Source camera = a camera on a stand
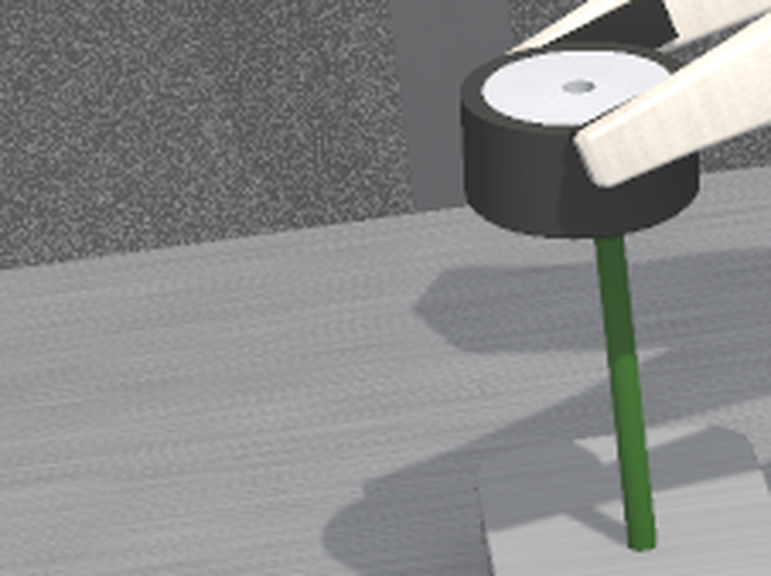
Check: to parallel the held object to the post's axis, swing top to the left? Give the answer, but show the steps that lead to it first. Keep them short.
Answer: Lower end at [582, 191]
20 mm back along its center line: [578, 87]
If it were straight, that would be at [570, 84]
The difference has a component of 7.9 px to the right
At about 5.75 px/mm, that's 7.9 / 5.75 = 1.4 mm
Its top leans asin(1.4 / 20) = 4° that way, so its lower end points to the left
=> Yes
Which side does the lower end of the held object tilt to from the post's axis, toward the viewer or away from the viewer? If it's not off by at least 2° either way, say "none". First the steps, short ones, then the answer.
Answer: If it were straight, the held object would be seen about 71° from end-on
It's seen about 66° from end-on
Its top leans 71 - 66 = 5° toward the viewer, so its lower end points away from the viewer
=> Away
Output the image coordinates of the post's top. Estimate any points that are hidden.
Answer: [608, 235]
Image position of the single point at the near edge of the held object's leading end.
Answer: [586, 241]
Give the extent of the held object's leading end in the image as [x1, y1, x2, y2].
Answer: [465, 144, 699, 241]
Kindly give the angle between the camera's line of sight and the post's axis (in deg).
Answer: 70
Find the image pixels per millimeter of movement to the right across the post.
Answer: 5.6
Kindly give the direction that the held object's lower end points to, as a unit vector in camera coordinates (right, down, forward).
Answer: [0.07, 0.89, 0.45]
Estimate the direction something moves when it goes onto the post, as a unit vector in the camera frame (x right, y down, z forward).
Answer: [0.13, 0.92, 0.36]
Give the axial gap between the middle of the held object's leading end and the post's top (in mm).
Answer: 9.5
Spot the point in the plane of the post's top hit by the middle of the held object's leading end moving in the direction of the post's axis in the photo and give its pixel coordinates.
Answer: [587, 241]
